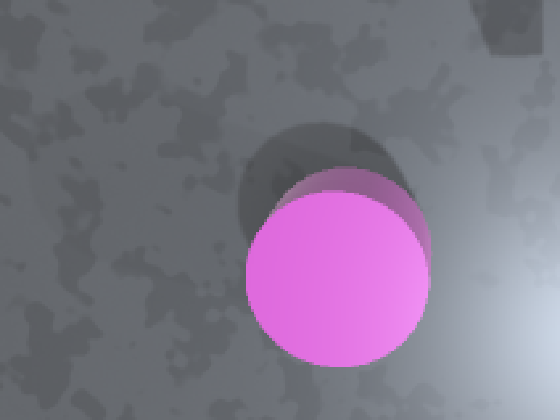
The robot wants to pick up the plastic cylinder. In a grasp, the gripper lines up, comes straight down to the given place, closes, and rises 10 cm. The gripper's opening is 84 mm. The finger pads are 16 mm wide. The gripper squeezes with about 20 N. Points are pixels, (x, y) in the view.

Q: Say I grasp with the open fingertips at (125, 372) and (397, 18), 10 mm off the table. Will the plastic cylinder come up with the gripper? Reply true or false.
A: false
